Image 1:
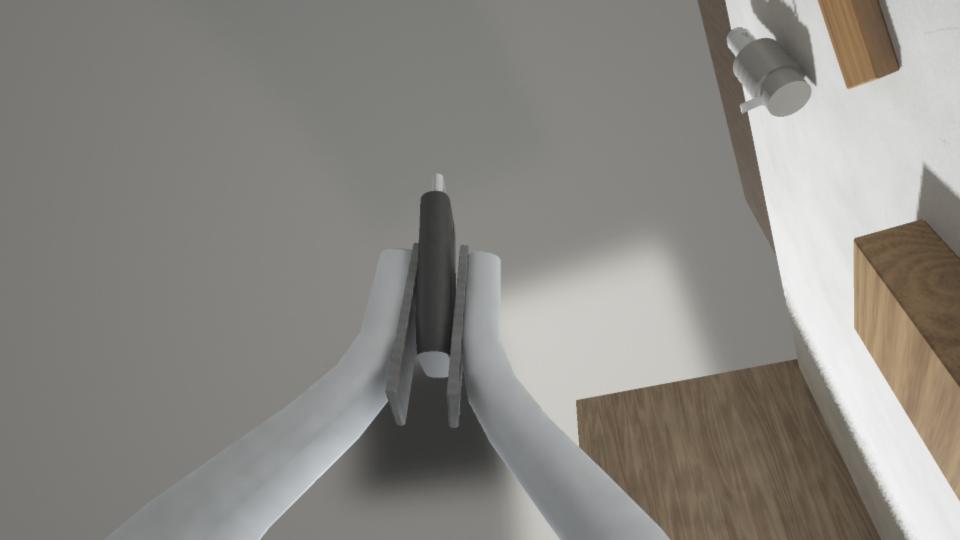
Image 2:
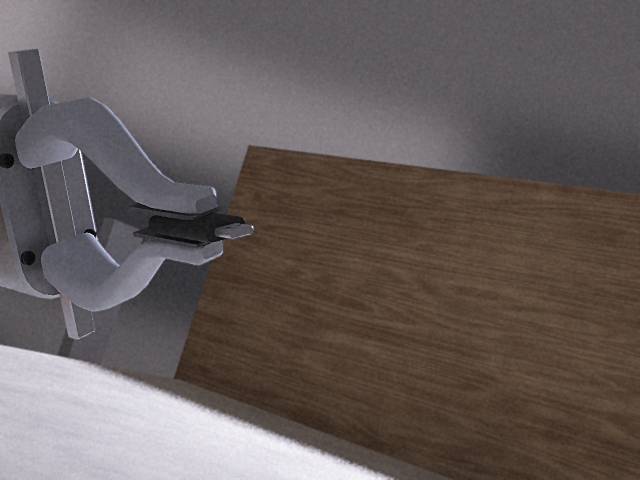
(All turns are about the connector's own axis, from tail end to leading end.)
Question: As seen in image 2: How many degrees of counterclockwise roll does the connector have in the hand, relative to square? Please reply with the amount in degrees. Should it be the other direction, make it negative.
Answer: -4
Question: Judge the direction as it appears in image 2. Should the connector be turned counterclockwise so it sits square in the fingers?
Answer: Yes
